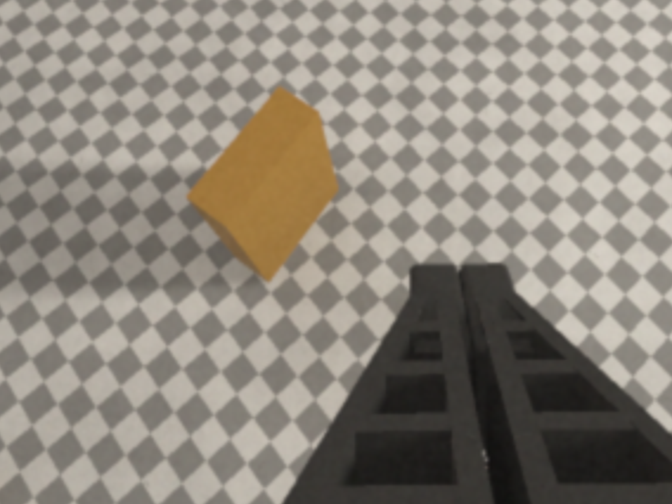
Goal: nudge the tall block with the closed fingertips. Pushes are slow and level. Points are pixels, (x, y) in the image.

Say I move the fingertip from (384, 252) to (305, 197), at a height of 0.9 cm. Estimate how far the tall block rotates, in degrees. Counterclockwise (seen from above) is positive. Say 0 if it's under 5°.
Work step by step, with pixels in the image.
In the image, it goes mostly left.
The center of mass is at (273, 192). Projected to the push's height, it's at (285, 217).
The push's line passes above the center of mass.
Pushing left, above the center of mass, turns it counterclockwise.
Answer: 15
